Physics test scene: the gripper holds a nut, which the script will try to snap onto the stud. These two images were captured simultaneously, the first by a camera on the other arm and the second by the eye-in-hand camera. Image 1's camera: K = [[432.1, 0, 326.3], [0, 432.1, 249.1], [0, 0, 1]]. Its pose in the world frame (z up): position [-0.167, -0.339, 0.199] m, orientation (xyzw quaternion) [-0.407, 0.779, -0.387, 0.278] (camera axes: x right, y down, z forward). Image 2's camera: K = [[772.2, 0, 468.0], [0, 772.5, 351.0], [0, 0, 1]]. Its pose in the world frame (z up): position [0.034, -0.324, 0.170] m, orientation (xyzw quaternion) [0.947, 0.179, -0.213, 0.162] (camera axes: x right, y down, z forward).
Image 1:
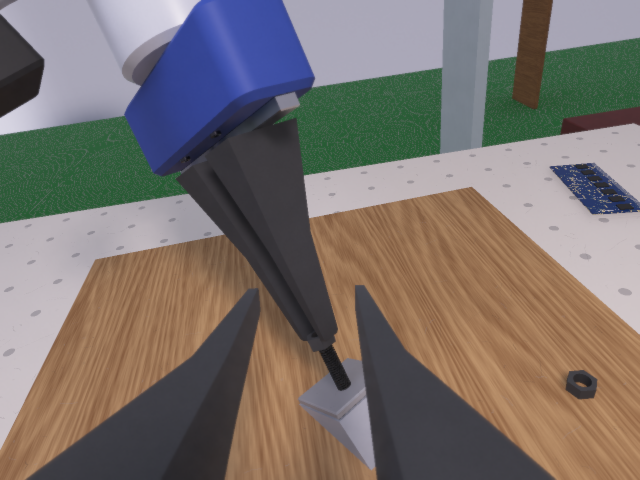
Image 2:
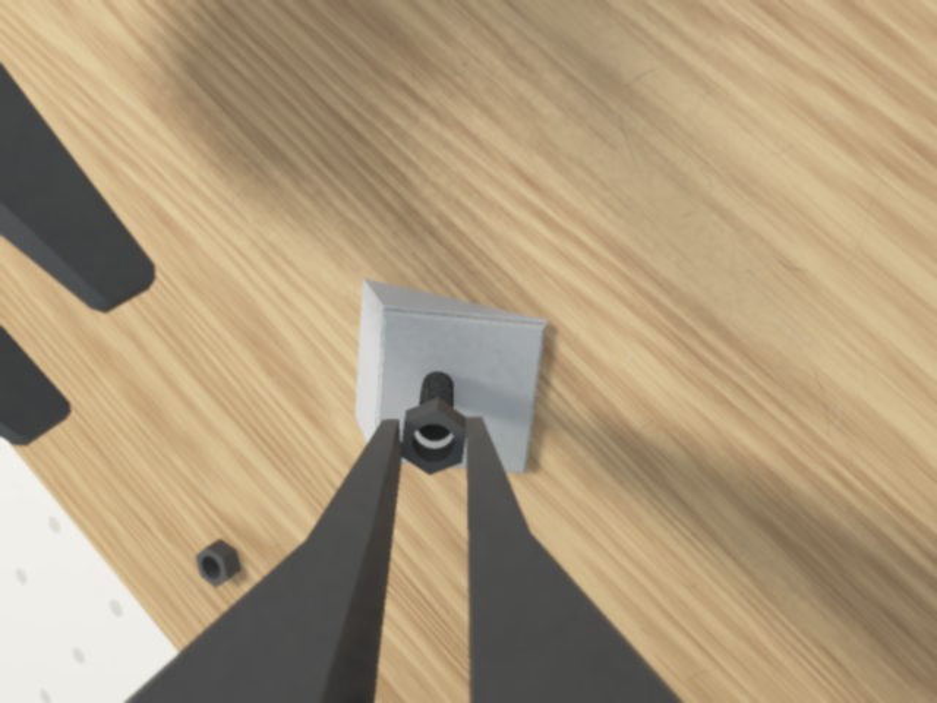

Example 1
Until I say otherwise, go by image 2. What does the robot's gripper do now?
It's lined up and straight, so guide it straight on.
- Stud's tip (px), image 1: [325, 347]
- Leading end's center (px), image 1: [324, 344]
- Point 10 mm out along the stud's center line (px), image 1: [316, 330]
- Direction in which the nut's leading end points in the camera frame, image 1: [0.42, 0.89, 0.17]
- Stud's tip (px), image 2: [434, 425]
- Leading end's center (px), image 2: [434, 429]
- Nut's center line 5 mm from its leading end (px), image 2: [433, 439]
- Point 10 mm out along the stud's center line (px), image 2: [432, 445]
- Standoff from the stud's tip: 1.5 mm
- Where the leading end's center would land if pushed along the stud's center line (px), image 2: [434, 426]
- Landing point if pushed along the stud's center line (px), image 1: [325, 346]
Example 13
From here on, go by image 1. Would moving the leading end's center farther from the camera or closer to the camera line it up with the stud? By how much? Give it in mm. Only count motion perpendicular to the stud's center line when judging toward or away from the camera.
0.1 mm closer
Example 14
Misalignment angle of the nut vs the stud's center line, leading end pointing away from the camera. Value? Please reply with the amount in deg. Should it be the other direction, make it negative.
0
